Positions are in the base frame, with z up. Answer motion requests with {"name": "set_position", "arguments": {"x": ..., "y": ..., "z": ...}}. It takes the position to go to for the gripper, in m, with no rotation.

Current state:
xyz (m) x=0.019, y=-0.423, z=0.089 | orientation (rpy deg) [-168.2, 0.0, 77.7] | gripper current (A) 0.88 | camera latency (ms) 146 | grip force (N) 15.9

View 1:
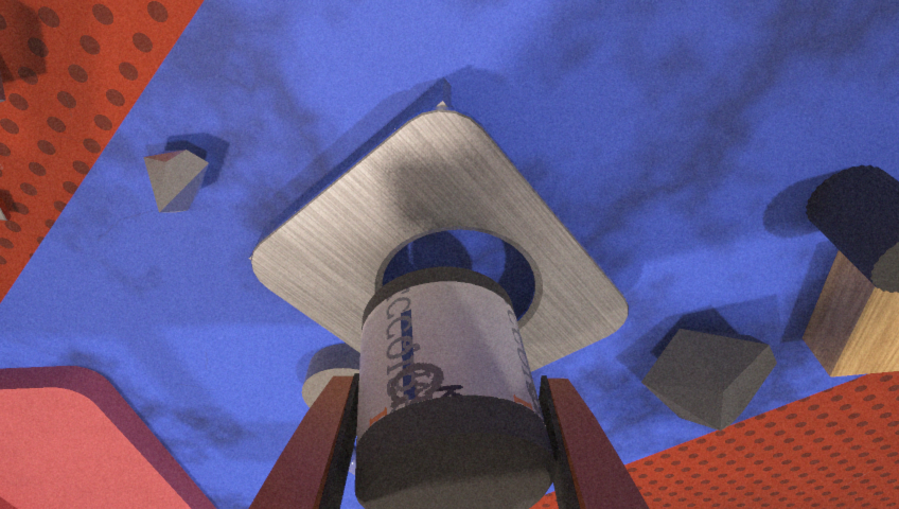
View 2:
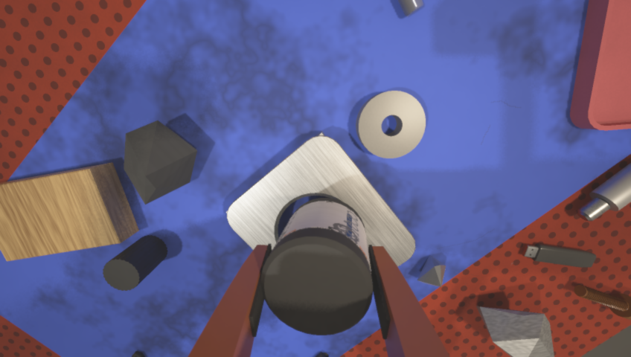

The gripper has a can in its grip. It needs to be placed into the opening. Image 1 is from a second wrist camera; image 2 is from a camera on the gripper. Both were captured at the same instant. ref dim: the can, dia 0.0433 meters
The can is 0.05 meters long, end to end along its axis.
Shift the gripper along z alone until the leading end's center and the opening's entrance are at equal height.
{"name": "set_position", "arguments": {"x": 0.019, "y": -0.423, "z": 0.082}}
